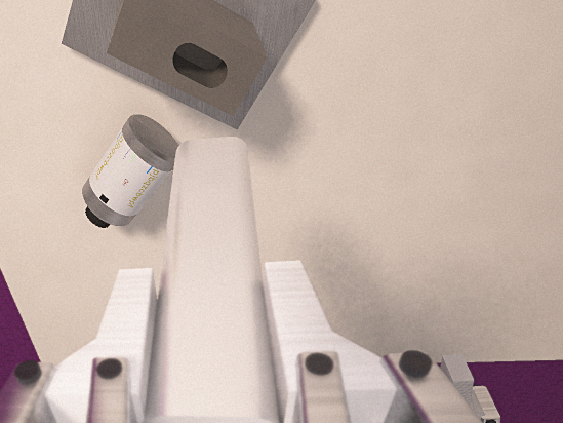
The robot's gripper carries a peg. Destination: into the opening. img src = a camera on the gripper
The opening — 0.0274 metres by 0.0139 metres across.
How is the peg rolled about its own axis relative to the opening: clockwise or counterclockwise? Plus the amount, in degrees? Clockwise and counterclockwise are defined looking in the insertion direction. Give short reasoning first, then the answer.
Across its tip, its midline runs from [176, 156] to [247, 151]
Matched to the opening, that would run from [179, 138] to [241, 169]
So it's rolled about 31° counterclockwise
Final answer: 31° counterclockwise
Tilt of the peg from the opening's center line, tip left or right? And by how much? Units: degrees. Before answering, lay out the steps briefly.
Tip at [211, 154]
50 mm back along its center line: [210, 239]
If it were straight, that would be at [222, 244]
The difference has a component of 11.1 px left
At about 3.7 px/mm, that's 11.1 / 3.7 = 3.0 mm
Its back end leans asin(3.0 / 50) = 3° that way, so its tip points right
Final answer: 3° right
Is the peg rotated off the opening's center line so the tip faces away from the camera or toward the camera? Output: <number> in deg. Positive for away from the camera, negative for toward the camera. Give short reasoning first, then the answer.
Tip at [211, 154]
50 mm back along its center line: [210, 239]
If it were straight, that would be at [222, 244]
The difference has a component of 5.9 px toward the camera
At about 2.91 px/mm, that's 5.9 / 2.91 = 2.0 mm
Its back end leans asin(2.0 / 50) = 2° that way, so its tip points away from the camera
Final answer: 2
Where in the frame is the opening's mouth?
[200, 66]
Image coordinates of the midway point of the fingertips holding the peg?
[208, 291]
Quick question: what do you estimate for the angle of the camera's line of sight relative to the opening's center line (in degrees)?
19
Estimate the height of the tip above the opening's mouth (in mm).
84.4
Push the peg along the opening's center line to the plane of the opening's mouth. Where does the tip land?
[200, 66]
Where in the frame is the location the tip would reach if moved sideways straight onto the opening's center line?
[211, 154]
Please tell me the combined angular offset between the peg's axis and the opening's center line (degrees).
4
